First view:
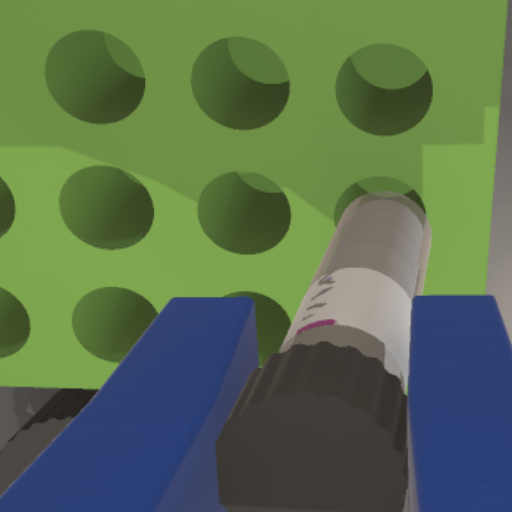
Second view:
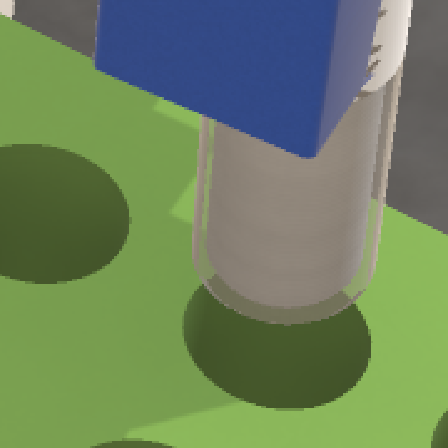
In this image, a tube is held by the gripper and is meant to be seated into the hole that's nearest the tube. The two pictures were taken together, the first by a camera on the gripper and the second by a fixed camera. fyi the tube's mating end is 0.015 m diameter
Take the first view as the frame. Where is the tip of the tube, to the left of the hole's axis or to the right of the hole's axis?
right
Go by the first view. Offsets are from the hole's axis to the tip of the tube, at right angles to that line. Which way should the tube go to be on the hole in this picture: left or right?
left
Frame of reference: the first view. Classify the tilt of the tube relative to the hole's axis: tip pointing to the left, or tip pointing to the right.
right
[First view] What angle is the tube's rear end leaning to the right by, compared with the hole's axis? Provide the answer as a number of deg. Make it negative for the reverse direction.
-5
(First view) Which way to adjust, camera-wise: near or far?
Far.
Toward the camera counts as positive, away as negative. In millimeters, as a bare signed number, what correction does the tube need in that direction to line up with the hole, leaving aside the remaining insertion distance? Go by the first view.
-2
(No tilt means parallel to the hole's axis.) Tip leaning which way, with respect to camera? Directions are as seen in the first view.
Away from the camera.
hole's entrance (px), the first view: (380, 218)
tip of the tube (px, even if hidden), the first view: (385, 232)
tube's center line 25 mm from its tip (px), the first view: (360, 314)
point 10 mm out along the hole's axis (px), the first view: (376, 248)
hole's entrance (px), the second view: (277, 335)
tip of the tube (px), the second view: (283, 259)
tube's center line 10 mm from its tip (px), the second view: (291, 178)
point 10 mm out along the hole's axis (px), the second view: (297, 254)
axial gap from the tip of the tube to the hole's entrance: 7 mm
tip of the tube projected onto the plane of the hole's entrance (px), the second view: (268, 317)
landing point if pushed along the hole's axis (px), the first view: (388, 211)
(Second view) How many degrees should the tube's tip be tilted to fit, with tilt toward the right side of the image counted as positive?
-5°
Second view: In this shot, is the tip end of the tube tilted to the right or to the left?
It's tilted to the right.
